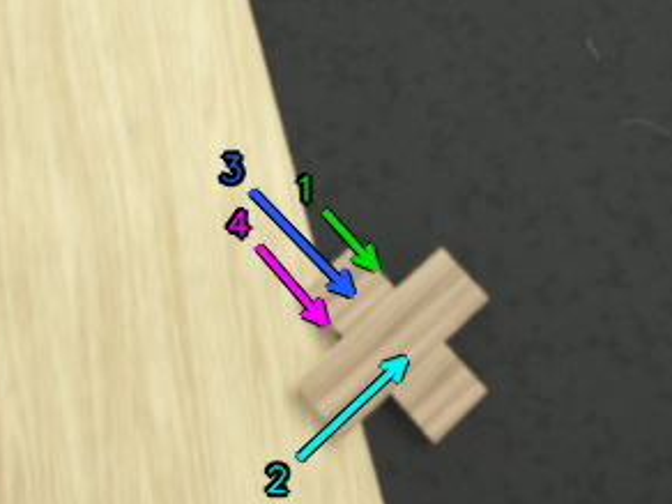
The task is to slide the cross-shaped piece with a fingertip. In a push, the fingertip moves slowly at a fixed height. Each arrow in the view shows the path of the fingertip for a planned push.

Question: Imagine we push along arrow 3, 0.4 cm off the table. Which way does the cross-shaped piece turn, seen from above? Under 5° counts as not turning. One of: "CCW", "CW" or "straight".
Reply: straight
